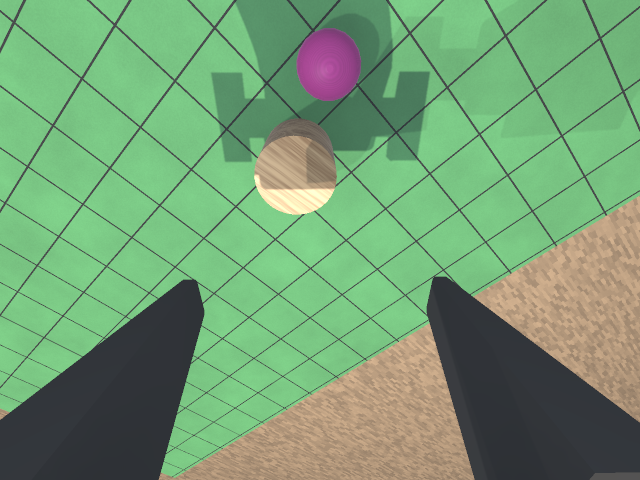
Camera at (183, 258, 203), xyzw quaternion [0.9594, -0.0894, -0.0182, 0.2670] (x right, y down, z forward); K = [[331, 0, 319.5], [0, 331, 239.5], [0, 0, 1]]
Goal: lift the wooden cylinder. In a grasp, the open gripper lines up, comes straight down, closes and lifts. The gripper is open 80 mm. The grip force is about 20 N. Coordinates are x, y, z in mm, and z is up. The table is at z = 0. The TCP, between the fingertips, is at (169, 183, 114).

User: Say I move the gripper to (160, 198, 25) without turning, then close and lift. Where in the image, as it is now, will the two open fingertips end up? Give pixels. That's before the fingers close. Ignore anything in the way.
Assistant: (223, 174) and (366, 173)

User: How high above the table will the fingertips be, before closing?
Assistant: 25 mm

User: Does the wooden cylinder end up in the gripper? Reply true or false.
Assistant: true

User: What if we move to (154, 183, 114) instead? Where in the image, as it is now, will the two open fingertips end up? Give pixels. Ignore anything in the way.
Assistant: (160, 302) and (386, 299)

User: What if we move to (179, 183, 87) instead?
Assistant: (243, 249) and (435, 247)

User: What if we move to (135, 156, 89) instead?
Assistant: (167, 316) and (339, 314)

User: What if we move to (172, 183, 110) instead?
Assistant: (211, 288) and (434, 286)
